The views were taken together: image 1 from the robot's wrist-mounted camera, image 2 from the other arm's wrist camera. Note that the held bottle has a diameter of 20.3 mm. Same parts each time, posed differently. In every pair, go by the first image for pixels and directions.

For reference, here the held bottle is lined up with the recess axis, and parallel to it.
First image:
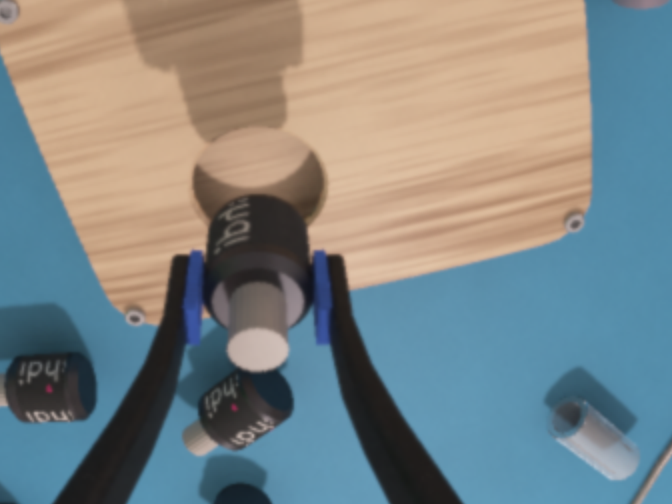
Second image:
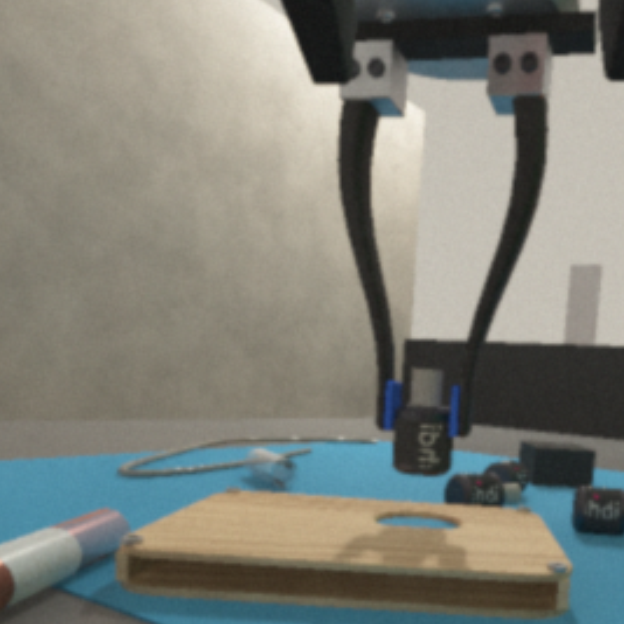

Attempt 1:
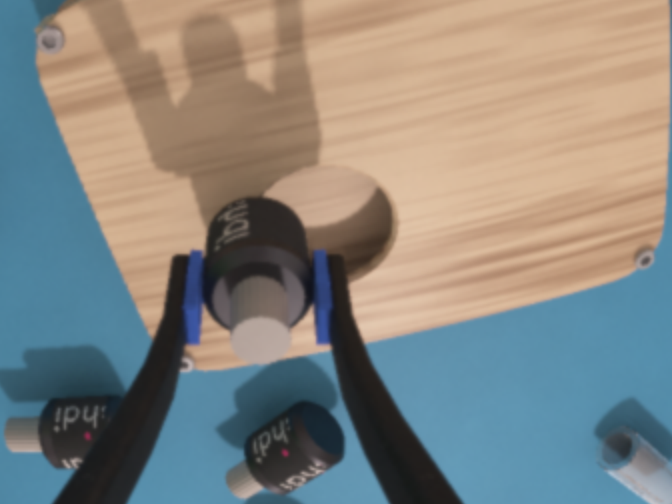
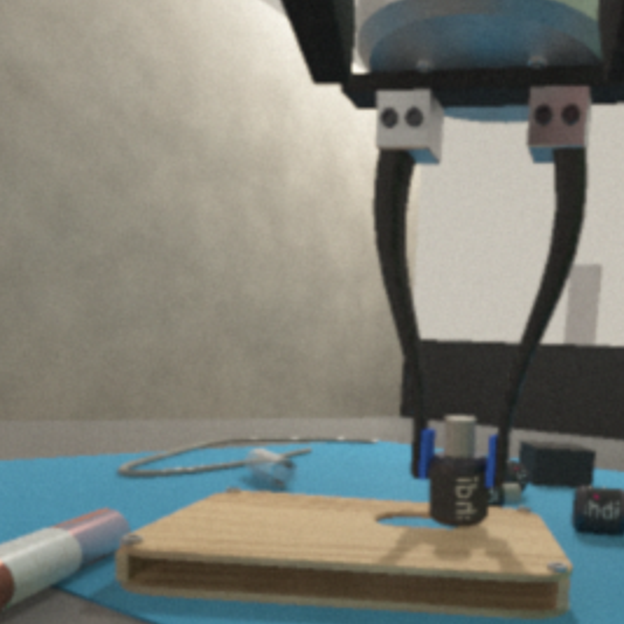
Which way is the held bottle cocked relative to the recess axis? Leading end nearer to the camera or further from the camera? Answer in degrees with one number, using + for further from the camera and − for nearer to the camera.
5

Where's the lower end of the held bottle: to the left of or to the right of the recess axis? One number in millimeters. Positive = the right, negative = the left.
-14

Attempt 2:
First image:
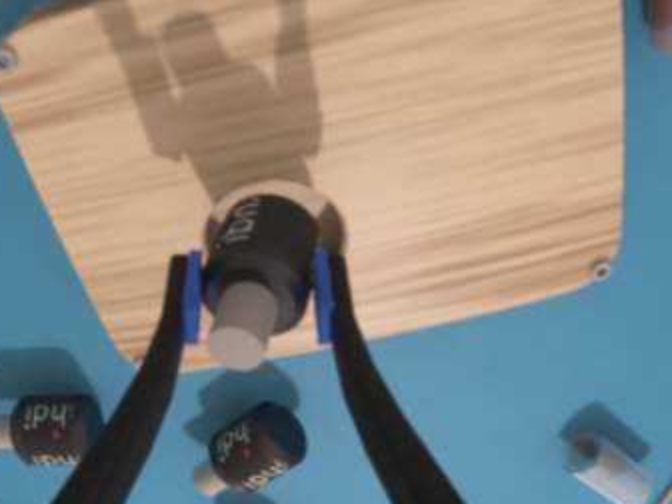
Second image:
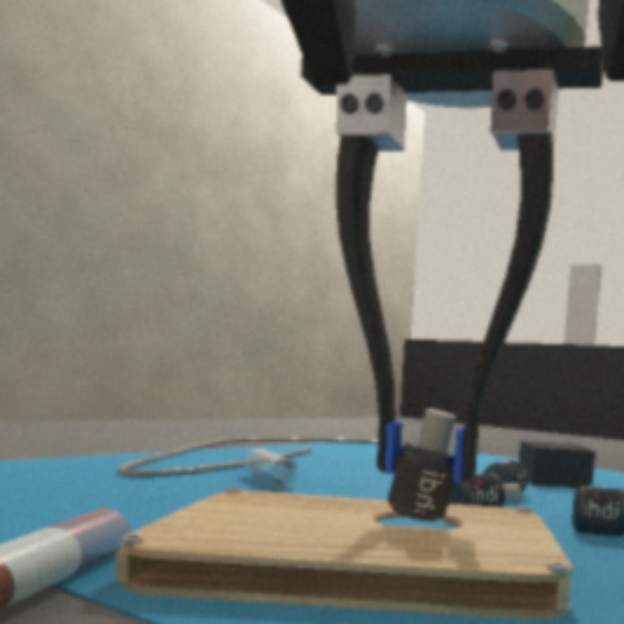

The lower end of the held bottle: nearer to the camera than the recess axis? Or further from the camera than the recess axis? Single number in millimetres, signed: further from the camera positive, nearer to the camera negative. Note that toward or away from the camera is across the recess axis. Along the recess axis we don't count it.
-6

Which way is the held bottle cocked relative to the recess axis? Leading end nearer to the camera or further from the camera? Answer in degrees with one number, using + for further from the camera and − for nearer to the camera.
1

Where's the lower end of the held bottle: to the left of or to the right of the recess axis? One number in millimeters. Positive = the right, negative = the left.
0
